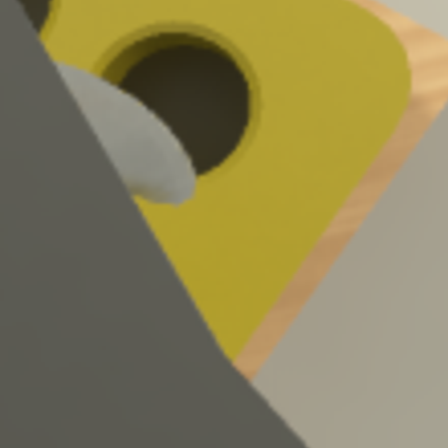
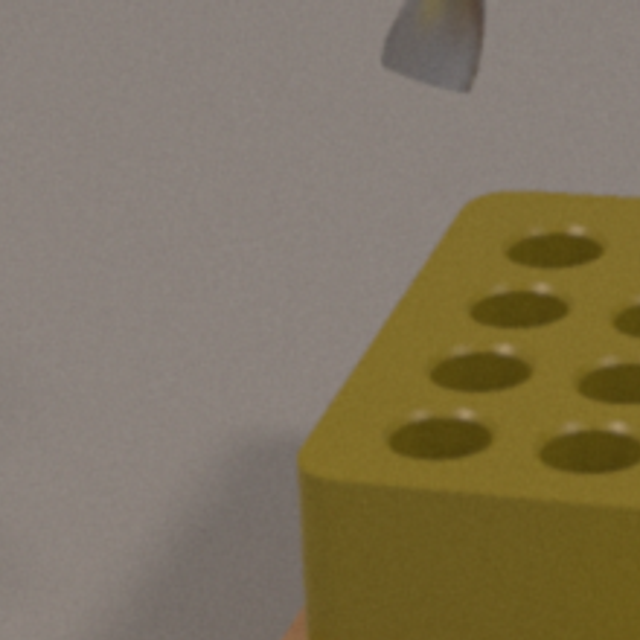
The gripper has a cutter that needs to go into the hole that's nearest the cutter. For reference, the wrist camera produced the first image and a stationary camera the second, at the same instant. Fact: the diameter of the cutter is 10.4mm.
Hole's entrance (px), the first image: (170, 106)
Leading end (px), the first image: (123, 144)
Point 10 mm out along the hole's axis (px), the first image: (162, 103)
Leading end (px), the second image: (424, 77)
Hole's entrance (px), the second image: (440, 433)
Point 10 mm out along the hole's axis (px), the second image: (437, 352)
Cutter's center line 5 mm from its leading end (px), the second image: (437, 33)
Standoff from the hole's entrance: 41.0 mm
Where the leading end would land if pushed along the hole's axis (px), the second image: (436, 420)
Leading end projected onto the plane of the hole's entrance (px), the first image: (162, 149)

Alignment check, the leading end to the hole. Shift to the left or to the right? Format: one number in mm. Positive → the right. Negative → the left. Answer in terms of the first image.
0.5

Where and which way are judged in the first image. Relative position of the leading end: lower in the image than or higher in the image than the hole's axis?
Lower

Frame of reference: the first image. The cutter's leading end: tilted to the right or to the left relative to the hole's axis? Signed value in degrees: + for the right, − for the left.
19

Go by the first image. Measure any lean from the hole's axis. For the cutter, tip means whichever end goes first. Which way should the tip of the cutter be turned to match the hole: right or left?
Left

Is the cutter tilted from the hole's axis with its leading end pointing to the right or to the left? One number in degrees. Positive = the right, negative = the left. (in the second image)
-18

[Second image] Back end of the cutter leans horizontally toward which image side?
Right
